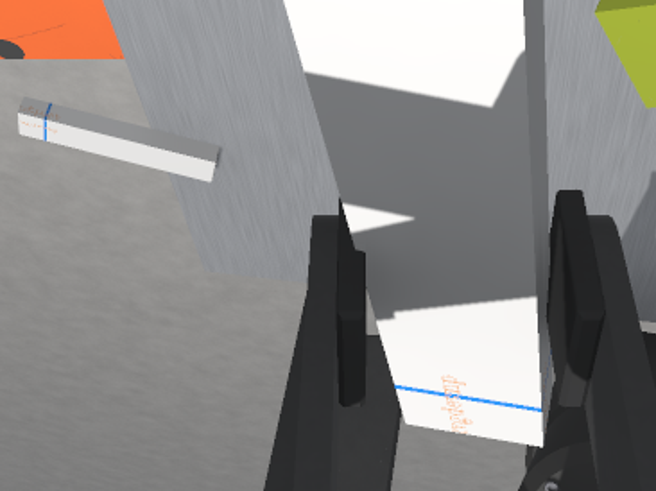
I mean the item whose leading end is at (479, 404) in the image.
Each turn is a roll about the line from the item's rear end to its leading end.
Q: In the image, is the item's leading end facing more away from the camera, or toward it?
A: away

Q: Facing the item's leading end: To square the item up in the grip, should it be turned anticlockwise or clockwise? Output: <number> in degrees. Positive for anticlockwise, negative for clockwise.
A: -13

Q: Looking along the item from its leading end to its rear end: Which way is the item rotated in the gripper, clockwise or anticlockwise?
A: anticlockwise

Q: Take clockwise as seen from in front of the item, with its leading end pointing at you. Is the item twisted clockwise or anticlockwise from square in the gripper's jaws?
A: anticlockwise
